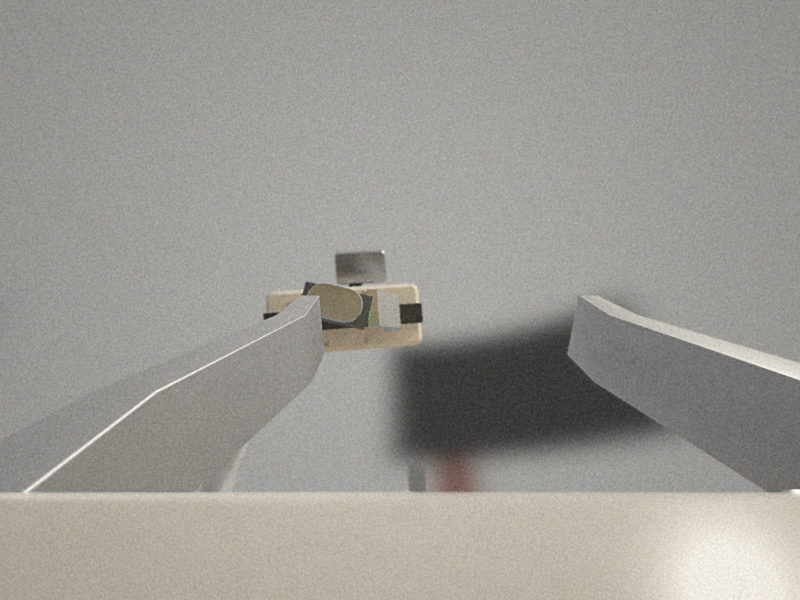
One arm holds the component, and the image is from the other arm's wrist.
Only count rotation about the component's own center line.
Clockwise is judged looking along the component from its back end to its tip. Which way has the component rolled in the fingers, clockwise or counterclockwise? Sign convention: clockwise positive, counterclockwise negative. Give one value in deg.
-17
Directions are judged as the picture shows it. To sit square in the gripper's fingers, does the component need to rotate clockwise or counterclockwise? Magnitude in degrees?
counterclockwise, 17 degrees
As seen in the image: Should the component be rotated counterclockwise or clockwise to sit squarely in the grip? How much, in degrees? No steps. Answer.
counterclockwise, 17 degrees
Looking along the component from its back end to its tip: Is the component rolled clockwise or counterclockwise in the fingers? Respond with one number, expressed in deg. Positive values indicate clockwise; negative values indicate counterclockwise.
-17
